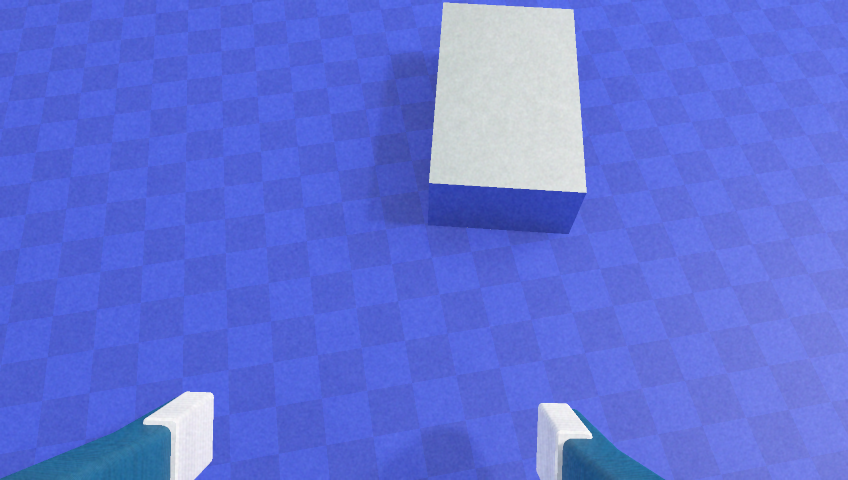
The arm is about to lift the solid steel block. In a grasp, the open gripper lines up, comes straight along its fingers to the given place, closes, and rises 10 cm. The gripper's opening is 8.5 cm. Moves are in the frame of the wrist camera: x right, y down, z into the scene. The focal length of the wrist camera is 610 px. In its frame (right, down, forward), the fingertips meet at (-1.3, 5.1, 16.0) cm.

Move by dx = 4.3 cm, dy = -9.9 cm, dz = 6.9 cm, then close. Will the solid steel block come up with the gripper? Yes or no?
Yes
